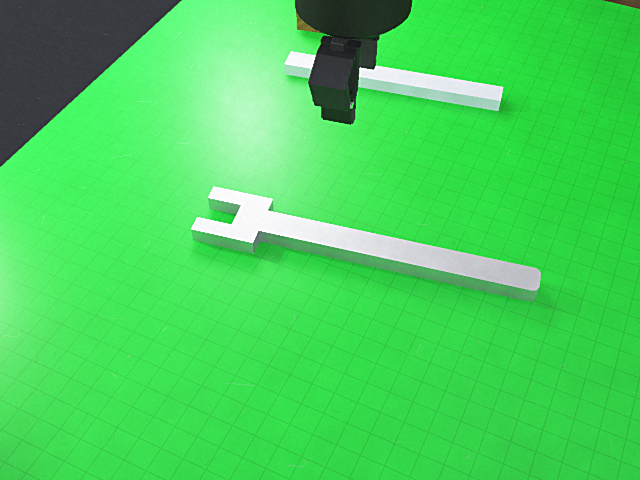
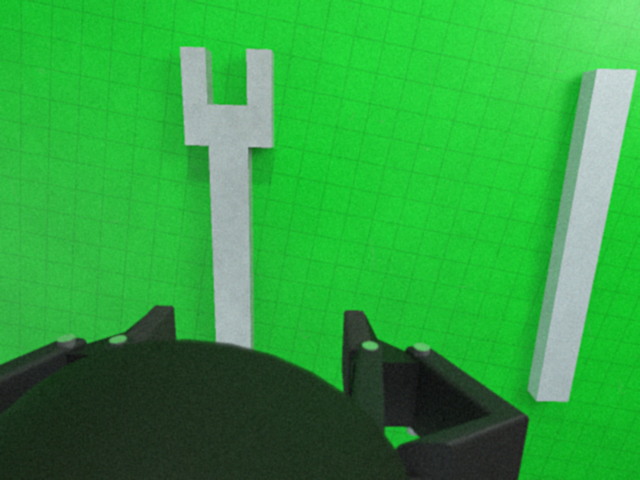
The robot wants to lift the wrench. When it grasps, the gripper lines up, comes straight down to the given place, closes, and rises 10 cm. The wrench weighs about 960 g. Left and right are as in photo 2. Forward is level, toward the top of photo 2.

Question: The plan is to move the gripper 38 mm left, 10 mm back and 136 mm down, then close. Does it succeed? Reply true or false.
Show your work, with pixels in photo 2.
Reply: Open fingertips: (190, 254) and (277, 257)
Their height above the table: 6 mm
Way in: clear.
The fingers overlap it by 9 mm from their tips.
Width at the pads: 24 mm
Once gripped, the pads press on it head-on.
Weight: about 960 g
Center of mass: (233, 259), 3 mm horizontally from the middle of where it's gripped
The pads can hold that.
Answer: true
